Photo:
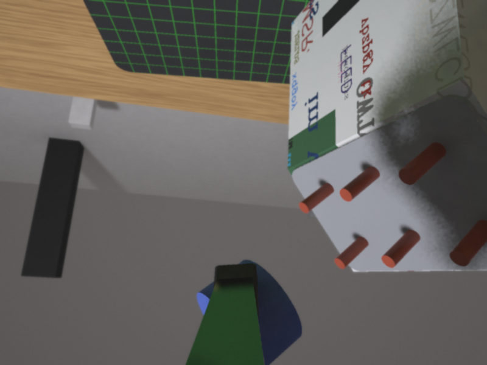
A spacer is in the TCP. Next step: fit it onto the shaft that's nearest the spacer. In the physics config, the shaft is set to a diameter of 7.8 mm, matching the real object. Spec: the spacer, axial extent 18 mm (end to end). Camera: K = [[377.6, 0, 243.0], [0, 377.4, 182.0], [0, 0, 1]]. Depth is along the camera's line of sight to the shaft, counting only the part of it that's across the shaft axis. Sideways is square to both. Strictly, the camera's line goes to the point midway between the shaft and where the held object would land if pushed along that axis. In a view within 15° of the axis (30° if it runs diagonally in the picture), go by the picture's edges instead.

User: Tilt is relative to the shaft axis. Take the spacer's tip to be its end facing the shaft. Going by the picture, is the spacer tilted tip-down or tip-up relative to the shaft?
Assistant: tip-down
